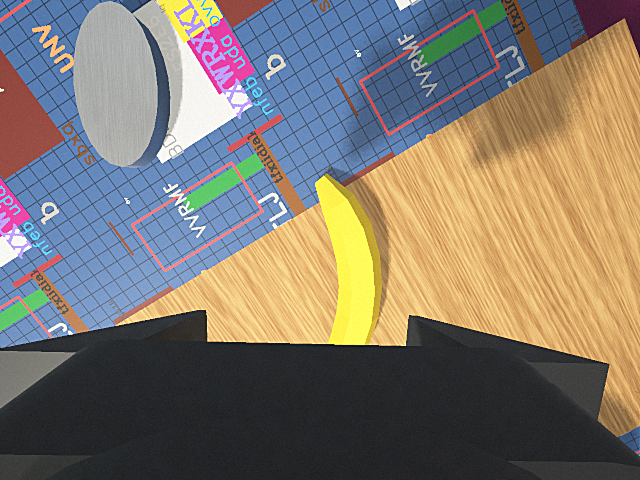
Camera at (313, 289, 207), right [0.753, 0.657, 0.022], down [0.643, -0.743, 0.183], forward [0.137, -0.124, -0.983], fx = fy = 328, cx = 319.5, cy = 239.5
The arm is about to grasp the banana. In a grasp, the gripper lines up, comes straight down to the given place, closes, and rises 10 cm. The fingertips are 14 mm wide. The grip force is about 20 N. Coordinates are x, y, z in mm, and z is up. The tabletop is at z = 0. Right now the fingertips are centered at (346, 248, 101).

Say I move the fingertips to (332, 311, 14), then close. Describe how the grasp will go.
The fingers miss it, and close on air.

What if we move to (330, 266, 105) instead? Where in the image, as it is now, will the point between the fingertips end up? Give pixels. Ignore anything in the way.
(305, 266)

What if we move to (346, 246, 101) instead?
(303, 336)

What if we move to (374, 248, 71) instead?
(355, 338)

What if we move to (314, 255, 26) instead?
(274, 225)
